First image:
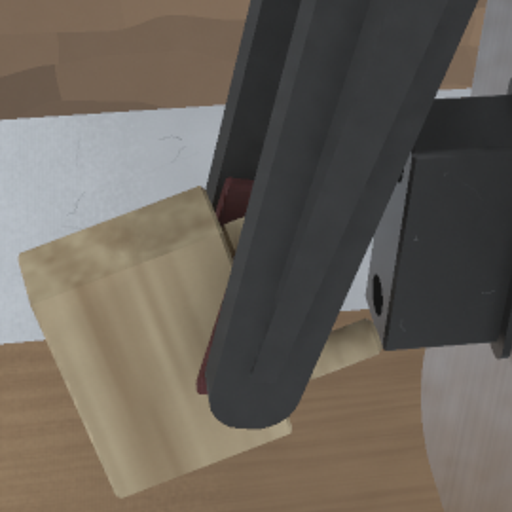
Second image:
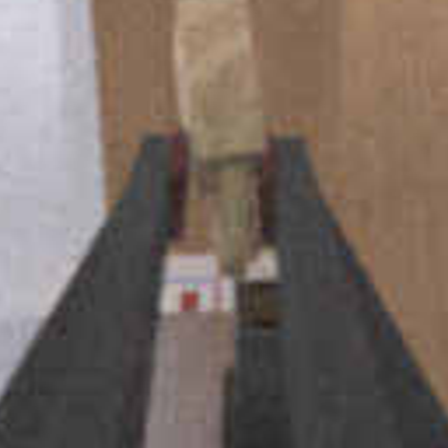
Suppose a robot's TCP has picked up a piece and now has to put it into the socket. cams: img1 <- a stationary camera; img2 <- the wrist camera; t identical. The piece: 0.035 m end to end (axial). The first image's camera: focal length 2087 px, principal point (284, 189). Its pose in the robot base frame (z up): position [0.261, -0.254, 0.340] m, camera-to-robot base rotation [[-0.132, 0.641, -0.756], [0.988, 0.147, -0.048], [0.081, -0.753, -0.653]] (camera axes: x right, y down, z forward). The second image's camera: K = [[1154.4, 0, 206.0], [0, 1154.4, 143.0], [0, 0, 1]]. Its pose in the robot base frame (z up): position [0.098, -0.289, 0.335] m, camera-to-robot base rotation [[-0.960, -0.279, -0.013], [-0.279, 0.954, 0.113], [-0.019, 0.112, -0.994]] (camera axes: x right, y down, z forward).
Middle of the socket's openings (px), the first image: (387, 229)
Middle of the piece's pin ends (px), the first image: (357, 270)
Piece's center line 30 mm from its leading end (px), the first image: (110, 364)
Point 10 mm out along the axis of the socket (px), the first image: (302, 235)
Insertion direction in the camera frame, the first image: [0.98, -0.06, 0.19]
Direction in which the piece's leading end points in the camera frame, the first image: [0.93, -0.35, 0.06]
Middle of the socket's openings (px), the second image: (268, 302)
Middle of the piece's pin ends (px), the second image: (238, 270)
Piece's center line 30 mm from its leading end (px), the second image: (210, 62)
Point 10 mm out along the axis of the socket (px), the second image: (266, 230)
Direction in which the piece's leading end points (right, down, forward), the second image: [0.13, 0.97, -0.20]
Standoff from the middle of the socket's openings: 4.1 mm
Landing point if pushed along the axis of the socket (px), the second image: (239, 299)
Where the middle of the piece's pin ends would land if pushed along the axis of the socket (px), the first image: (392, 268)
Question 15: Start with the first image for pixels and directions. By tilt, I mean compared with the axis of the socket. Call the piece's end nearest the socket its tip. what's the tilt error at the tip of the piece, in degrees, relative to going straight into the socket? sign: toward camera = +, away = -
+8°
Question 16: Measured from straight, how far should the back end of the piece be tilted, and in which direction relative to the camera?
8°, toward the camera
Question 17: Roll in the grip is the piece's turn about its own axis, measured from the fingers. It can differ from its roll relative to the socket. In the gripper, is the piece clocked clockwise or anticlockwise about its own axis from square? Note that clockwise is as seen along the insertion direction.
Anticlockwise
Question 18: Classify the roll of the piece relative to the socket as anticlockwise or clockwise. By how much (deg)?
Anticlockwise, 5 degrees
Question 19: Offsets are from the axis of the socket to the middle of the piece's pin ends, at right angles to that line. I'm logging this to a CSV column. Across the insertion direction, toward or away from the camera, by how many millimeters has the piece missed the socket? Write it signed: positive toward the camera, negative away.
1.1
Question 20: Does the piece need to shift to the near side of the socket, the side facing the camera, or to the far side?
far
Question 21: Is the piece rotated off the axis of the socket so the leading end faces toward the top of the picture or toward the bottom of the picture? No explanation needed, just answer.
Up
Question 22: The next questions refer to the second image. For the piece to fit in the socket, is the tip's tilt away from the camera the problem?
No
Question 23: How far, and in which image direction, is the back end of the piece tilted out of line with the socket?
6° to the left
